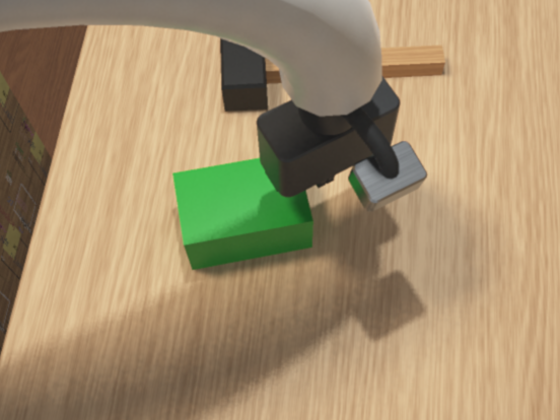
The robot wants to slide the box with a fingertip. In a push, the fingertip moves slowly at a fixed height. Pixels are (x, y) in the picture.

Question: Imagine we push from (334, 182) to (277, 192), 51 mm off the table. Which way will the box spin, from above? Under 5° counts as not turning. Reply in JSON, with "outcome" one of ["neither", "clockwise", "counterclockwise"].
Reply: {"outcome": "neither"}
